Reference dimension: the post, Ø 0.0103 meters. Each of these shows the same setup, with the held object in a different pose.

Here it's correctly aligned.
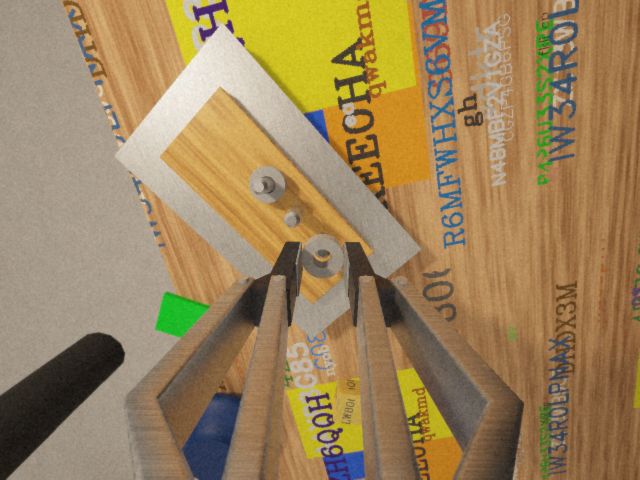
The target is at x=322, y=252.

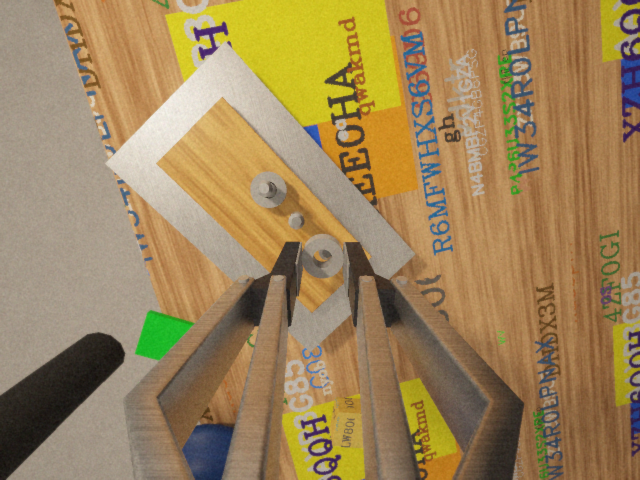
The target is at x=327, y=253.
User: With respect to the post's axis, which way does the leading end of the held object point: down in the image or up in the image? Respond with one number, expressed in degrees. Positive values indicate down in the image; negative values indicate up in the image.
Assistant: -6
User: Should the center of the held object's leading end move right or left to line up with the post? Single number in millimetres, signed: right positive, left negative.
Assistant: 3.1
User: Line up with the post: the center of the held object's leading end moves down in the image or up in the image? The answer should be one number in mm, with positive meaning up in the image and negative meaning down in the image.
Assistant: -0.7
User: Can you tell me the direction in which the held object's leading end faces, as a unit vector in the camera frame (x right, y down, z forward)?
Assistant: [0.01, -0.26, 0.97]

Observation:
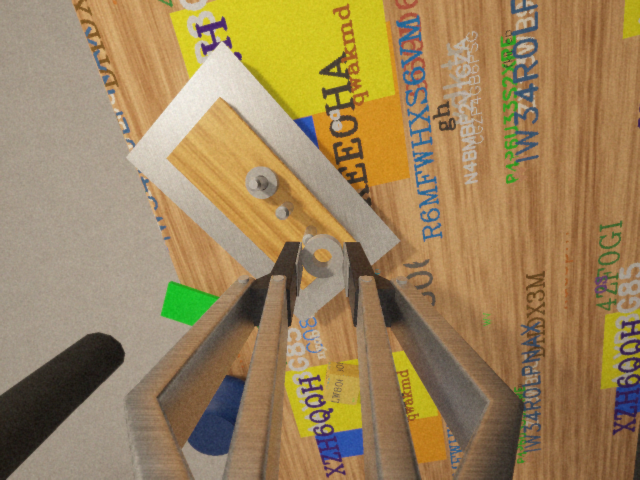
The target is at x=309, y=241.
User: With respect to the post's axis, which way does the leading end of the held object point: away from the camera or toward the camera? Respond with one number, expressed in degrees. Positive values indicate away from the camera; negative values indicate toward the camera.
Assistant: 3
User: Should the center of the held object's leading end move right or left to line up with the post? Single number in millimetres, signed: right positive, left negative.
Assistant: -10.7
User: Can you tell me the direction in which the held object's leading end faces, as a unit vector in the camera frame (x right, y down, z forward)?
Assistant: [0.08, -0.20, 0.98]

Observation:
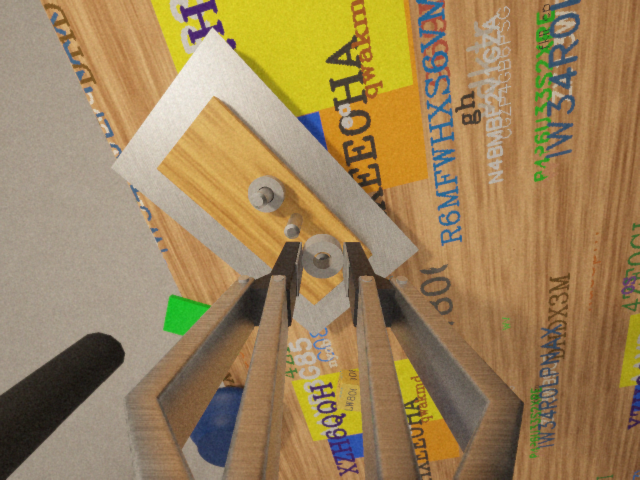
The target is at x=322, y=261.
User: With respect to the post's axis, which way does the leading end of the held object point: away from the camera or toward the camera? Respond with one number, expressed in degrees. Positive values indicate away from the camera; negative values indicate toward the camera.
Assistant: -5
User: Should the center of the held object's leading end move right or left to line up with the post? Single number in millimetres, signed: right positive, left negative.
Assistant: 0.1
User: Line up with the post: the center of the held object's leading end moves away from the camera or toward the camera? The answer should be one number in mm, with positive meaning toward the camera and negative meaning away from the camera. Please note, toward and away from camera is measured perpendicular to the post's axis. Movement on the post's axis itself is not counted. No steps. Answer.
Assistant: -8.7
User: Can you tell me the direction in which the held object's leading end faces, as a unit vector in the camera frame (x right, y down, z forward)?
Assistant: [-0.02, -0.41, 0.91]

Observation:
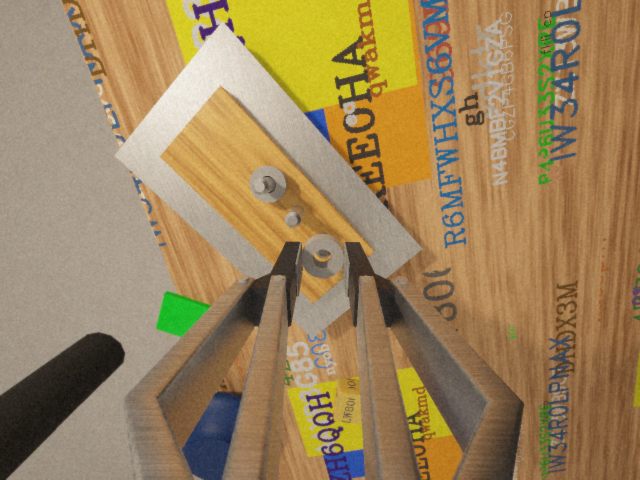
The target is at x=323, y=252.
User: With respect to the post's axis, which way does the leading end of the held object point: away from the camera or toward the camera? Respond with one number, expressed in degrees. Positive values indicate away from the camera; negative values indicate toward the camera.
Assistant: 0
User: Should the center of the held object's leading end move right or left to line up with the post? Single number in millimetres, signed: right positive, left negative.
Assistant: 0.6
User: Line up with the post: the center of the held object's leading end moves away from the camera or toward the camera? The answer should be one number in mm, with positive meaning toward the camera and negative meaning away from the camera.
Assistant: 0.1
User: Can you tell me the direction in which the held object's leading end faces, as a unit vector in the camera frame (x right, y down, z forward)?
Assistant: [0.01, -0.26, 0.97]

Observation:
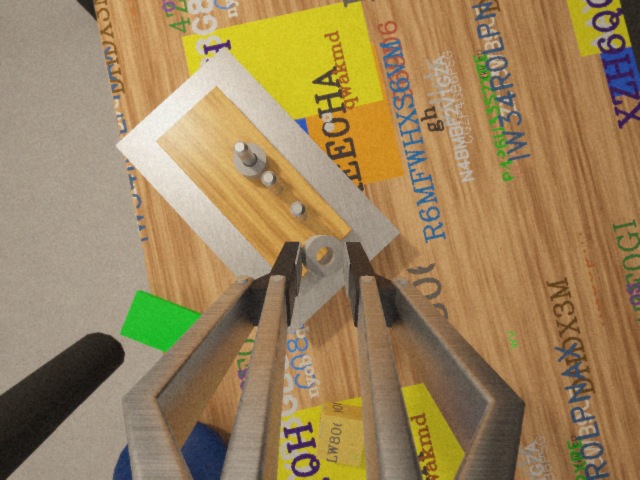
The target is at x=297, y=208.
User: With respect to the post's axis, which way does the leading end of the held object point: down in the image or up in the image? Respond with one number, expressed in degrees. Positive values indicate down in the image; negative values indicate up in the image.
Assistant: -4
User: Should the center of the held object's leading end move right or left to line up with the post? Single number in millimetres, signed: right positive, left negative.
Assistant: -14.7
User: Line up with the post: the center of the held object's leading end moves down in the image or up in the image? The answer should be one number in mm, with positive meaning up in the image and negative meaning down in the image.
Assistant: 30.3
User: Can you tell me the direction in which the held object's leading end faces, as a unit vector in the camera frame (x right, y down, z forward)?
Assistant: [-0.34, -0.05, 0.94]

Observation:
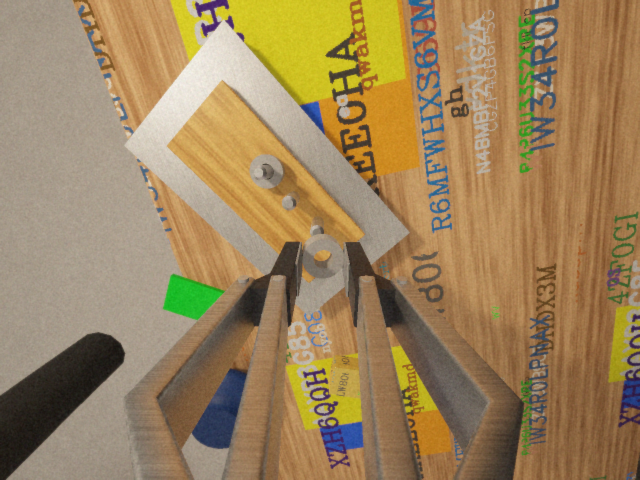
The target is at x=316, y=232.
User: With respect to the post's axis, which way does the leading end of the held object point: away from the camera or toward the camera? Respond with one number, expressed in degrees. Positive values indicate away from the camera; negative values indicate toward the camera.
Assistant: -1
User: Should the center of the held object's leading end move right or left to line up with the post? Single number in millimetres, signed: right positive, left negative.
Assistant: -3.8
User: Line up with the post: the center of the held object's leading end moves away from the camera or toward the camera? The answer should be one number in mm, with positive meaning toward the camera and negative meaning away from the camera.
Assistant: 7.2
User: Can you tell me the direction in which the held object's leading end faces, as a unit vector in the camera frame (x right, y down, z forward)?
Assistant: [-0.09, -0.30, 0.95]

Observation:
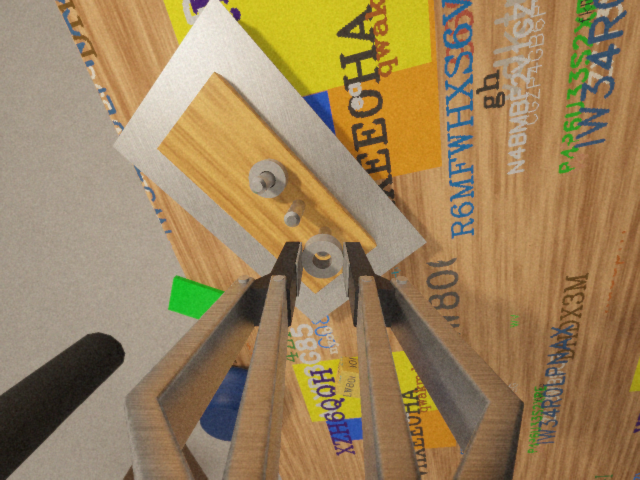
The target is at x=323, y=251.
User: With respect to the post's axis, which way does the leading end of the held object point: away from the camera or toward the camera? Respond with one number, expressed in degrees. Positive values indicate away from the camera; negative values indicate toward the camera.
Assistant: 0
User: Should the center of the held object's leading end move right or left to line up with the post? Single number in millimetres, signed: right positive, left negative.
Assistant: 0.0
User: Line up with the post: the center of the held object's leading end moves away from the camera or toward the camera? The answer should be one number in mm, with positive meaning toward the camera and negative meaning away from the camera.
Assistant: 0.0
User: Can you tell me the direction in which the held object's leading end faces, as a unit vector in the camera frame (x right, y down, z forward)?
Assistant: [0.05, -0.38, 0.92]
